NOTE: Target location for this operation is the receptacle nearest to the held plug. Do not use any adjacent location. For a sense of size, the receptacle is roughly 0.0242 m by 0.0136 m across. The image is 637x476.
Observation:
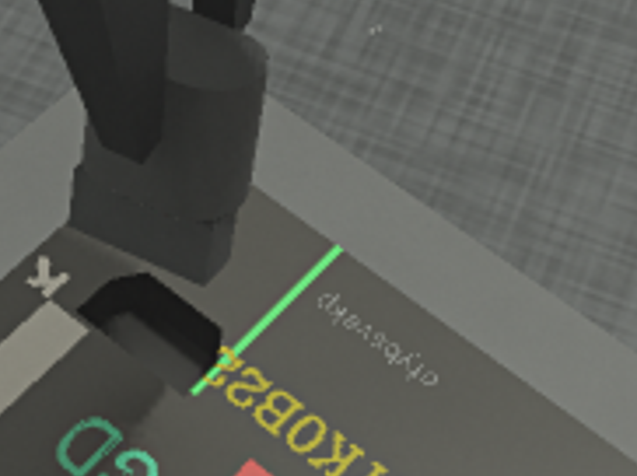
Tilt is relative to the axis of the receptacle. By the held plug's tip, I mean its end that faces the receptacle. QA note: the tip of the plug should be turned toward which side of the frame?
Right
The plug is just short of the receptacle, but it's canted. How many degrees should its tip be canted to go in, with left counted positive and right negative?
-6.4°
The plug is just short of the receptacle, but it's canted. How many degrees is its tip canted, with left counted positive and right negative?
+6.4°
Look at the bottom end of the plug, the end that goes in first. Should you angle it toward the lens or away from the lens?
away
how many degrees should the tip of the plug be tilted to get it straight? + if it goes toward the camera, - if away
-17.4°
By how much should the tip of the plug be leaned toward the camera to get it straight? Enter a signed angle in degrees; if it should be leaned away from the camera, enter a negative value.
-17.4°
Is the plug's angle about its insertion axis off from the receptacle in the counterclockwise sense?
Yes.
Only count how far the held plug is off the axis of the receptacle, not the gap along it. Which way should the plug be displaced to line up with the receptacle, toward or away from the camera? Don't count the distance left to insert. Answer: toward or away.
away
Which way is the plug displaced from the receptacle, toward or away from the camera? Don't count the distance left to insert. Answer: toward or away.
toward
